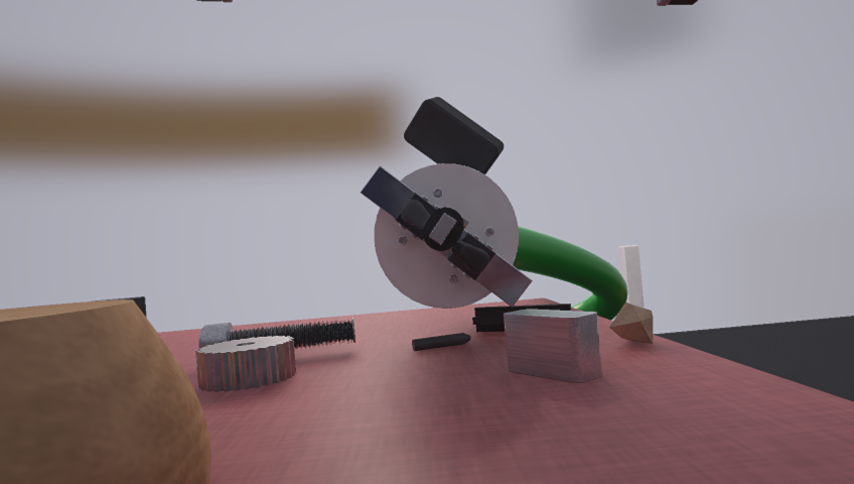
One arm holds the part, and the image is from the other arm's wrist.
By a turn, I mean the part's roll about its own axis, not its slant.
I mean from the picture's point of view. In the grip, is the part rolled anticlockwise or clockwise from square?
Anticlockwise

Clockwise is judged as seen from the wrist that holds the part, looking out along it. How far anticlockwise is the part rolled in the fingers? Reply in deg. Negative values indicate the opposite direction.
-3
